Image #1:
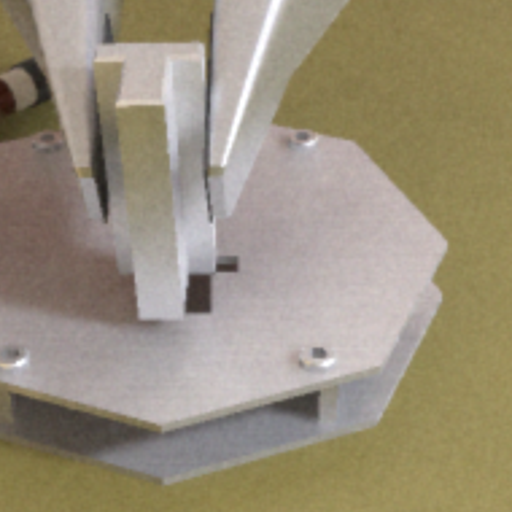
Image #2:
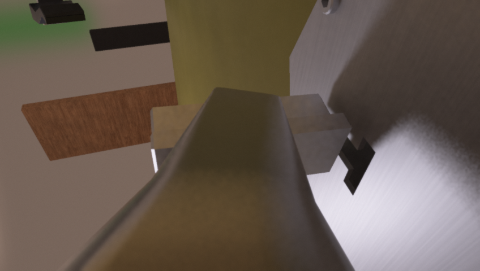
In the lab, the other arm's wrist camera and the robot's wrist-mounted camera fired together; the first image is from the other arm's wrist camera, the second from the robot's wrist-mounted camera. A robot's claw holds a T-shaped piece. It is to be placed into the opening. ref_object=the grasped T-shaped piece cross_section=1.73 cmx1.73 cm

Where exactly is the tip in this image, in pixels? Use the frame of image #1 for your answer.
(165, 289)
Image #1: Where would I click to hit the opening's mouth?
(189, 284)
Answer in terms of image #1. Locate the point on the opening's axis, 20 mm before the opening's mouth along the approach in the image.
(187, 189)
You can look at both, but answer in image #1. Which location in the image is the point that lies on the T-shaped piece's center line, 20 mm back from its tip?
(156, 198)
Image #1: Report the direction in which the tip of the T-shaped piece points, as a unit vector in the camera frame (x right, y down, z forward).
[0.06, 0.71, 0.70]
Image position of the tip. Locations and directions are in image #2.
(328, 126)
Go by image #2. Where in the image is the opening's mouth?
(345, 150)
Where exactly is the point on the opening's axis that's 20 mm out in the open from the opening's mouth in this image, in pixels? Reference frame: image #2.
(274, 165)
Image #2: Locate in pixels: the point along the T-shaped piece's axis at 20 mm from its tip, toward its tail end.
(255, 133)
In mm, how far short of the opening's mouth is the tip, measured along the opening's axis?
3 mm
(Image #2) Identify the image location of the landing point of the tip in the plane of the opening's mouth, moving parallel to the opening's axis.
(338, 123)
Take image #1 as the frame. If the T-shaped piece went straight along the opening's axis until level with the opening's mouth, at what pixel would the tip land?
(165, 303)
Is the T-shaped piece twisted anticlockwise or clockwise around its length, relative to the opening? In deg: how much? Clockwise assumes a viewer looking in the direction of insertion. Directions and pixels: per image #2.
3° clockwise
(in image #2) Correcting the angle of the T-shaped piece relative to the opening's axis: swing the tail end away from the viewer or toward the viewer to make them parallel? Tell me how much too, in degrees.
1° toward
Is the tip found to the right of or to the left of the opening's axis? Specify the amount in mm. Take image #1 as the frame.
4 mm left
